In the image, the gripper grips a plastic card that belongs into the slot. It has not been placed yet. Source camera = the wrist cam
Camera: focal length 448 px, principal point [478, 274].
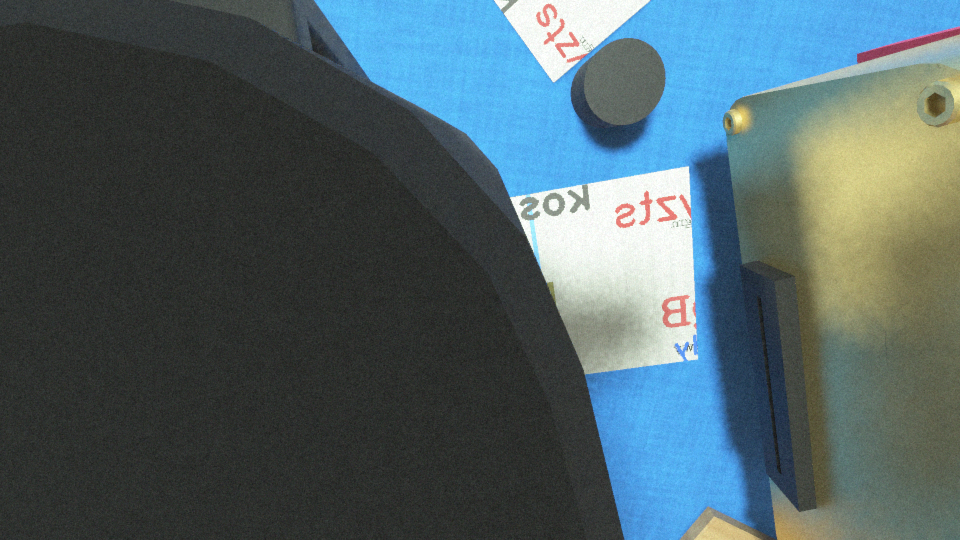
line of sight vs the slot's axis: 67.5 degrees
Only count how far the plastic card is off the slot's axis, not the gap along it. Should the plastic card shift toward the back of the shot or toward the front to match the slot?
Toward the back
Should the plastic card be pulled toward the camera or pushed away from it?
pushed
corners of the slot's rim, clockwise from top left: [756, 297], [761, 299], [781, 473], [777, 469]
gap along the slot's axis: 11.6 mm
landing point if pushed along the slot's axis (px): [737, 257]
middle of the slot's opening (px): [769, 390]
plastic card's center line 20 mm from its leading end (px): [617, 280]
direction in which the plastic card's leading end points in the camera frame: [0.98, -0.16, -0.10]
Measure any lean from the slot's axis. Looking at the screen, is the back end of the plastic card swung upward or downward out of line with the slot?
upward
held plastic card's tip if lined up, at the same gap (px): [725, 400]
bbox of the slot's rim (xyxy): [756, 297, 781, 473]
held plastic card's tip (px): [693, 268]
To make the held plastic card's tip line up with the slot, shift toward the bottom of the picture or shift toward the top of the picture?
down
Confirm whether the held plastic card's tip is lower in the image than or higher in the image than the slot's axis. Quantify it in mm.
35.4 mm higher
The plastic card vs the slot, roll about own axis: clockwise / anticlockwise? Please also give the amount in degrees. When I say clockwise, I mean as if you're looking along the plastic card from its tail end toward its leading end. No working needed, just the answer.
0.4 degrees clockwise
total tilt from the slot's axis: 5.8 degrees
